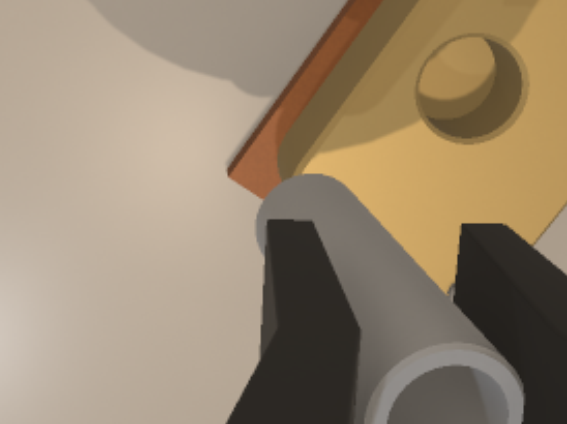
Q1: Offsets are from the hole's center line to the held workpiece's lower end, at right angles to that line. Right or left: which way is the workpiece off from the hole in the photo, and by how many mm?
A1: Left, 31.0 mm
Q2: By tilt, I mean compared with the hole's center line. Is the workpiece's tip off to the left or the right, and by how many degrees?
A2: The left, 6°
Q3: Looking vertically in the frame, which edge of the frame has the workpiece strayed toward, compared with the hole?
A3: The bottom edge
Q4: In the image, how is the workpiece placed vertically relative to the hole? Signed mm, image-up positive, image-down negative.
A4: -13.9 mm
